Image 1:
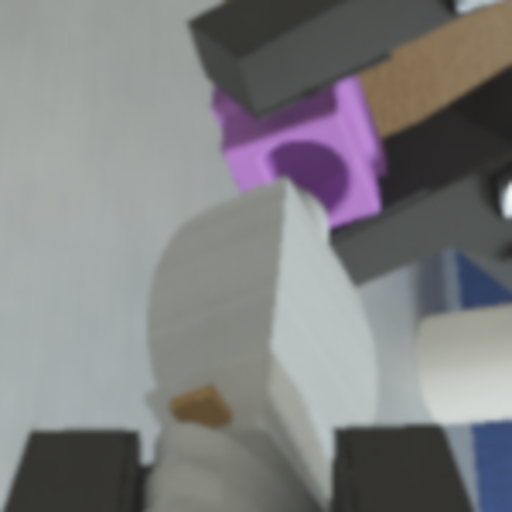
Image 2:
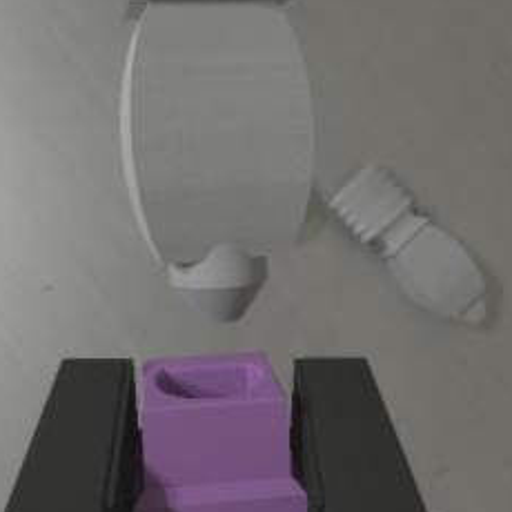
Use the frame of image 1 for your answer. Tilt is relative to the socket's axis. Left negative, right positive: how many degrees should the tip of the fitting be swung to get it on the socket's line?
-3°

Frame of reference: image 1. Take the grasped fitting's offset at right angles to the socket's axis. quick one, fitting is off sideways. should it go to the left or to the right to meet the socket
to the right

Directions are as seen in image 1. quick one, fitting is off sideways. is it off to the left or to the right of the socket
to the left

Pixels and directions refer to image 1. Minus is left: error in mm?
-3.0 mm

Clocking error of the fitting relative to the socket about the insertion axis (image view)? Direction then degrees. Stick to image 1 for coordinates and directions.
CCW 7 deg

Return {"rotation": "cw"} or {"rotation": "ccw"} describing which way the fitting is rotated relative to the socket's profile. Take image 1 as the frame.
{"rotation": "ccw"}

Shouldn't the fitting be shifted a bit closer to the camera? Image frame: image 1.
No

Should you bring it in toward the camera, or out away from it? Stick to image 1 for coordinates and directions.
Out away from it

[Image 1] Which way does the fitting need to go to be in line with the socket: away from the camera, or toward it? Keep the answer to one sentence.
It needs to go away from the camera.
